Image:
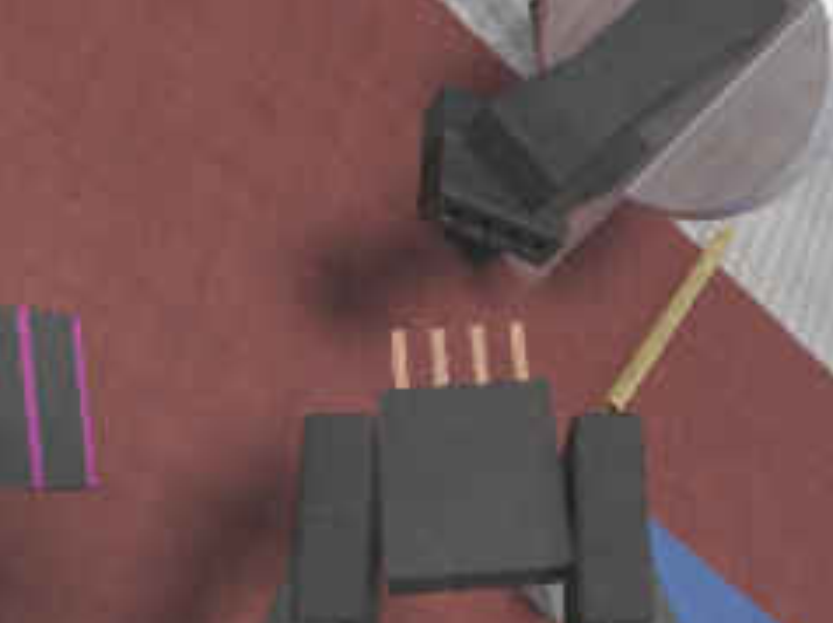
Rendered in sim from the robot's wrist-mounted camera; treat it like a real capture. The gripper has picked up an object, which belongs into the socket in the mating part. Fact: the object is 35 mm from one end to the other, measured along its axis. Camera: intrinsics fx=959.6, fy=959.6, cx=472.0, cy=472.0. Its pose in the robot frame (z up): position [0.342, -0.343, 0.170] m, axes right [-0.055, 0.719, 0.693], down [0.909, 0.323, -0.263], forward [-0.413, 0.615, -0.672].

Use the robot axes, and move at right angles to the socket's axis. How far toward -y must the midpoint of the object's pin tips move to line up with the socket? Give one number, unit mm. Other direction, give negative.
-13.3
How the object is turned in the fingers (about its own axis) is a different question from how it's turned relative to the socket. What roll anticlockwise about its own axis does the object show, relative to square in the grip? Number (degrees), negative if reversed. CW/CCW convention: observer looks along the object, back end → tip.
0
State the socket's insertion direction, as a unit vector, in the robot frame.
[-1.00, 0.00, -0.07]
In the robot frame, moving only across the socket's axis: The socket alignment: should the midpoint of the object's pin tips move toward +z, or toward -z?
-z
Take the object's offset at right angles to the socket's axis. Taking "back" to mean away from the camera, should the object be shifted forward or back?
back
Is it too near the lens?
Yes
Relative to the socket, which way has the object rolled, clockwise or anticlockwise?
Anticlockwise
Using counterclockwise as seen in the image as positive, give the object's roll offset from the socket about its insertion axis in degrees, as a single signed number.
30
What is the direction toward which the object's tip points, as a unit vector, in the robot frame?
[-0.99, -0.08, -0.12]
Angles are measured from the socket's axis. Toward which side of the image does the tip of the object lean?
Left
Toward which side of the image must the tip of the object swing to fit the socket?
Right
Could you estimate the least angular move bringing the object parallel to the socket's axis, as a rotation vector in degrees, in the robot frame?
[0, 3, -4]
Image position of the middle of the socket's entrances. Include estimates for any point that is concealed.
(494, 231)
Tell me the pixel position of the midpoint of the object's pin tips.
(457, 330)
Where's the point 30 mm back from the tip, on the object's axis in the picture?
(476, 544)
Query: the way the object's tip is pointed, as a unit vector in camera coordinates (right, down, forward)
[-0.08, -0.89, 0.44]
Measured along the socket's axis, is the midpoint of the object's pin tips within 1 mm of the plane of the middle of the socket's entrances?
No
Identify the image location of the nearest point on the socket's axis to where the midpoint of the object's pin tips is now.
(495, 387)
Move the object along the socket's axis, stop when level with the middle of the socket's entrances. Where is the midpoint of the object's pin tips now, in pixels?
(459, 166)
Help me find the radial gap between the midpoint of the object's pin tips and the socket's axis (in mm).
14.7 mm
